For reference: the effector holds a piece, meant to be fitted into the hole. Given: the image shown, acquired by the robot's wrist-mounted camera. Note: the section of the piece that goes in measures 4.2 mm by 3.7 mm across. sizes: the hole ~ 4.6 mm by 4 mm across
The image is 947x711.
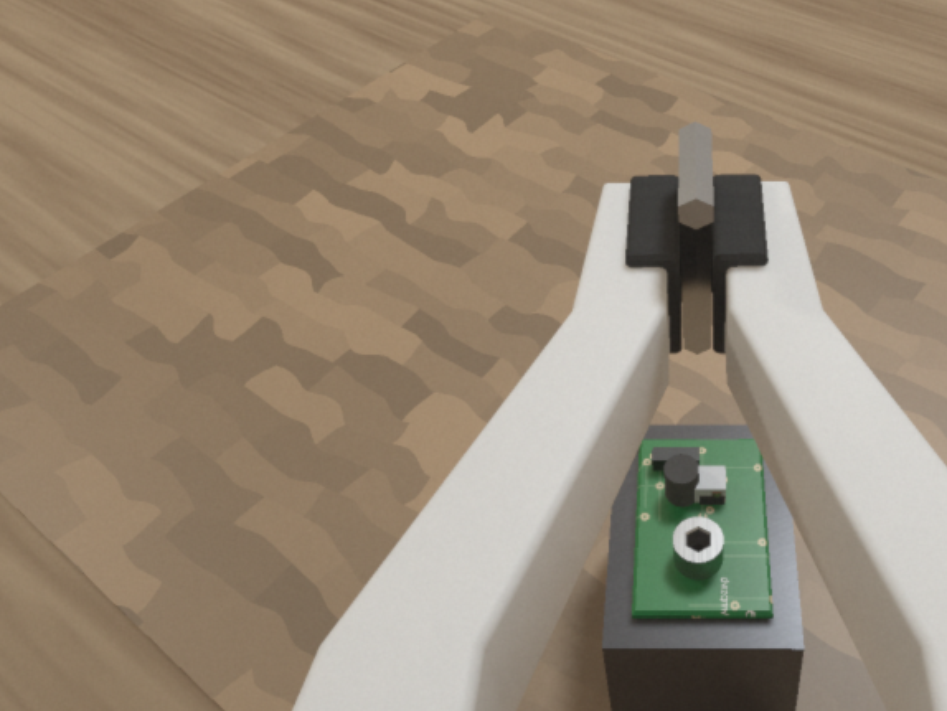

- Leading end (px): (697,344)
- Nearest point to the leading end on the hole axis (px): (695,303)
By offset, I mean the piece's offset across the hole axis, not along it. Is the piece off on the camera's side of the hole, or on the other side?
the camera's side
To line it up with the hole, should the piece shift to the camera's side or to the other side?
the other side
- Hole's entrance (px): (698,539)
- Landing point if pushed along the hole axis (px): (699,578)
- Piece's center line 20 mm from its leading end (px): (696,233)
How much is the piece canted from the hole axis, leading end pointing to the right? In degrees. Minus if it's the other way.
0
